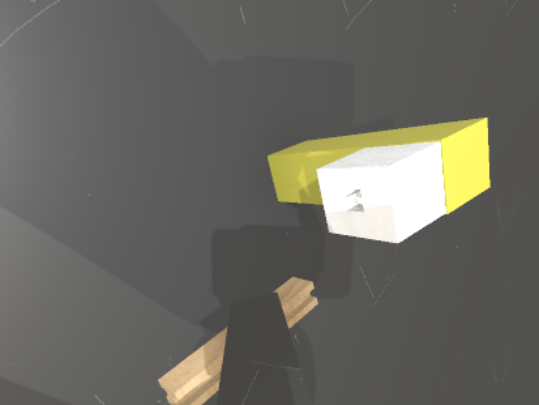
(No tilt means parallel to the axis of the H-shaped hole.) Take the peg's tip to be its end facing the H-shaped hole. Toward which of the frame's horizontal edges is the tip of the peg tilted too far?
Toward the top edge
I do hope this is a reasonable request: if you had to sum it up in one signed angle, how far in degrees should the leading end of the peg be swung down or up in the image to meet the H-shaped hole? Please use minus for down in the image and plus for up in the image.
-5°
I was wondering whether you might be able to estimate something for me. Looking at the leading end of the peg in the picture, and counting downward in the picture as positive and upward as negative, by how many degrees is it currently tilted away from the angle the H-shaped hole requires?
-5°
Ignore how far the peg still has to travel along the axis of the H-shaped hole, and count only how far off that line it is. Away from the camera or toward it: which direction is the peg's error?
Toward the camera.
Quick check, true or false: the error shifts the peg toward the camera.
True
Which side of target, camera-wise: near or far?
Near.
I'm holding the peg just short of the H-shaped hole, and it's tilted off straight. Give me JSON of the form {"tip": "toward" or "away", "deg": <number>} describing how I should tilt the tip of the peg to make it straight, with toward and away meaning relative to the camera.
{"tip": "toward", "deg": 5}
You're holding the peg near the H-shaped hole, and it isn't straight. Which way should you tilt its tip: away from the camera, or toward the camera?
toward
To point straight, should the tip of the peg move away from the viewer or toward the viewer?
toward
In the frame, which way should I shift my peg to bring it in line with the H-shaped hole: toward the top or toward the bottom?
top
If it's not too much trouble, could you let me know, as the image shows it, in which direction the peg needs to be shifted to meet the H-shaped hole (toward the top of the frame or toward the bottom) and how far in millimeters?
Toward the top of the frame, 22.8 mm
